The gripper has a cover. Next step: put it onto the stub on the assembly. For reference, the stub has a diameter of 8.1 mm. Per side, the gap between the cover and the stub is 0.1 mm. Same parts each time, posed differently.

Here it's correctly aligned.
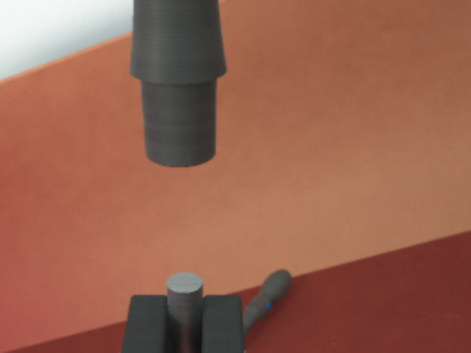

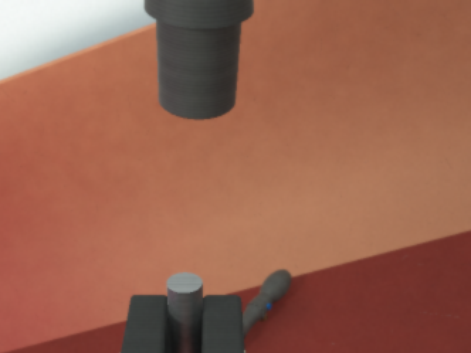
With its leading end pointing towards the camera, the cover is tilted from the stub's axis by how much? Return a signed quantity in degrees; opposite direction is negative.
-9
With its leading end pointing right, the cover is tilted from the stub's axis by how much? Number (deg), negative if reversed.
-2
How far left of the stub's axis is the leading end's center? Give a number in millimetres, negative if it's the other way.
-3

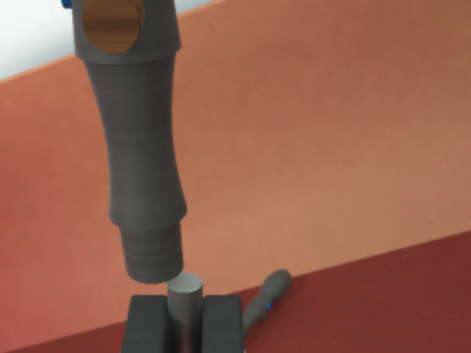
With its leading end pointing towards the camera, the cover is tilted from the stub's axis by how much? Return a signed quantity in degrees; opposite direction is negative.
-1
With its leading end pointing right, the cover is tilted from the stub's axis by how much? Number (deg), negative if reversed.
2
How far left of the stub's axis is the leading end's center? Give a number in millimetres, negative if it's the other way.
6

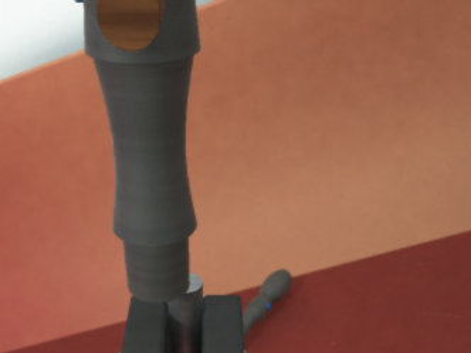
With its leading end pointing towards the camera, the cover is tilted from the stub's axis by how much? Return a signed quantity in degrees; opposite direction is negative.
0
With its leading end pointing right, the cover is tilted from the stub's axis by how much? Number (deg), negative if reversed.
0
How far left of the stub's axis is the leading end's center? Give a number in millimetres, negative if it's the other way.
6

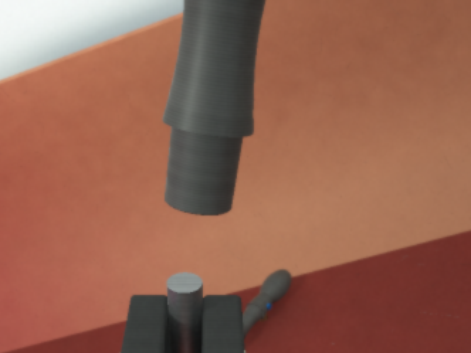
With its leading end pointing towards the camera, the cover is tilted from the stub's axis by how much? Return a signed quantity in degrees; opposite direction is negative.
9
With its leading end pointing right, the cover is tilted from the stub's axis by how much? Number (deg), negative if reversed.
-8
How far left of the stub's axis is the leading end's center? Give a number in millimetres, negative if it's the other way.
-3

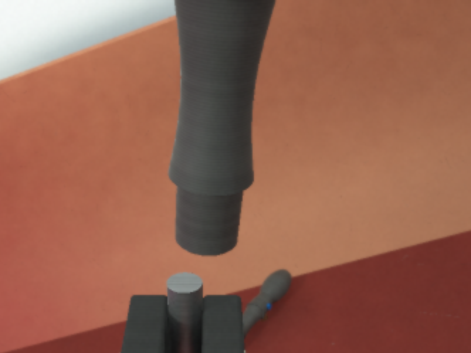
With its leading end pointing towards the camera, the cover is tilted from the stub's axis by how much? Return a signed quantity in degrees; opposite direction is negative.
-2
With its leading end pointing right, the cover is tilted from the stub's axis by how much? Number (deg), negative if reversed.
-4
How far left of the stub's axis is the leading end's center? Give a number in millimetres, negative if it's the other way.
-5

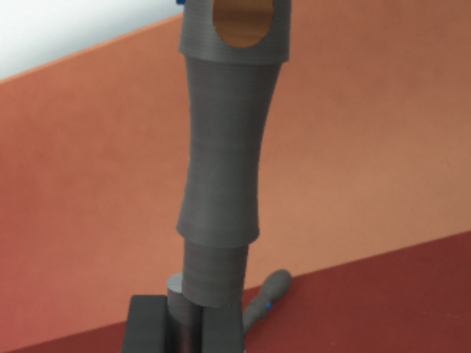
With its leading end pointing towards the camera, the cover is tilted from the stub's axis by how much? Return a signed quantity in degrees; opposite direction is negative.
4
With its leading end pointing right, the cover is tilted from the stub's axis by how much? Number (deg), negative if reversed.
-4
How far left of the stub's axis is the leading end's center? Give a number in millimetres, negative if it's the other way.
-6

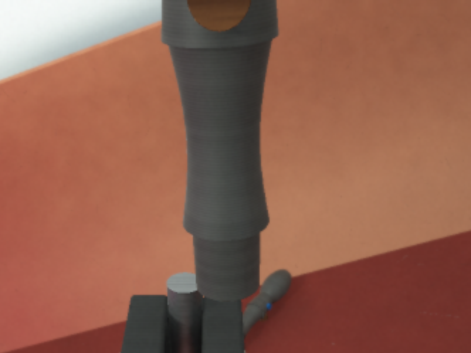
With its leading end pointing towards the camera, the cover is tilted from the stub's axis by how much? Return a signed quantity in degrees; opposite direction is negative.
3
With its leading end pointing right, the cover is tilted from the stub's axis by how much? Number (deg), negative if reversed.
3
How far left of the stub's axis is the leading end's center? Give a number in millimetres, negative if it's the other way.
-9
